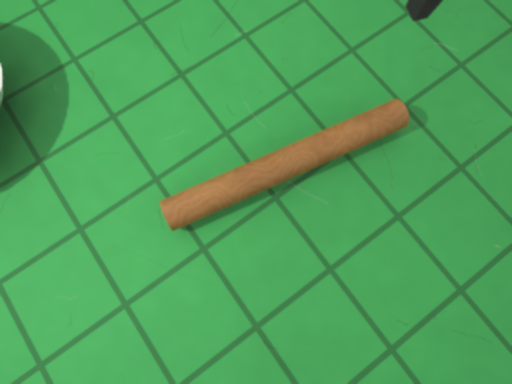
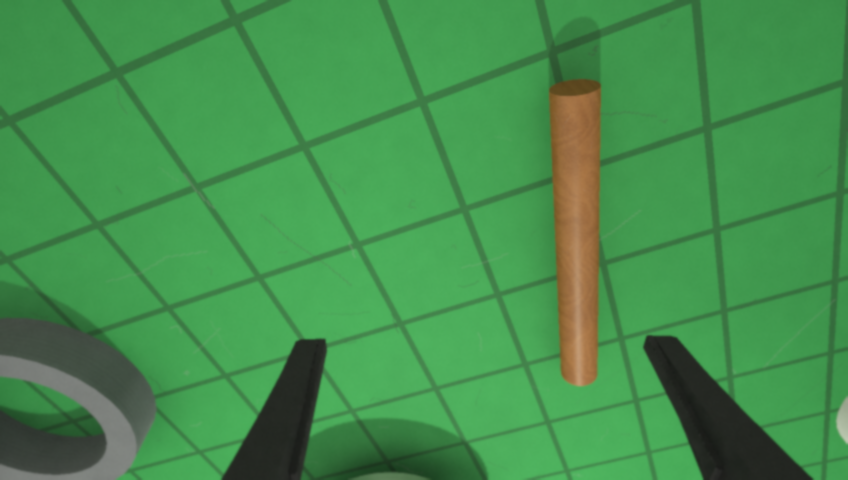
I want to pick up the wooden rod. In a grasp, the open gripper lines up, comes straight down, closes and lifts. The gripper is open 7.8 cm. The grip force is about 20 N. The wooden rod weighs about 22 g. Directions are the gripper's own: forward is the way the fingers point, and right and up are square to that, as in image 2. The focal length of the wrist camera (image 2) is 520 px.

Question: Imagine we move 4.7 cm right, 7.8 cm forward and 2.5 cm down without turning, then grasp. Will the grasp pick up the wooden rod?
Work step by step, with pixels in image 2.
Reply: Open fingertips: [480, 249] and [676, 247]
Their height above the table: 2.1 cm
Way in: clear.
Between the pads: nothing. They close 0.3 cm short of it.
Answer: No.

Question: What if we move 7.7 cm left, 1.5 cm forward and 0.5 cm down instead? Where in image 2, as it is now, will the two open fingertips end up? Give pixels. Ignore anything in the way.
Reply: [54, 322] and [339, 319]

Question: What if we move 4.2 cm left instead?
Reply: [155, 345] and [473, 342]

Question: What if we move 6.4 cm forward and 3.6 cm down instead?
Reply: [361, 294] and [563, 292]
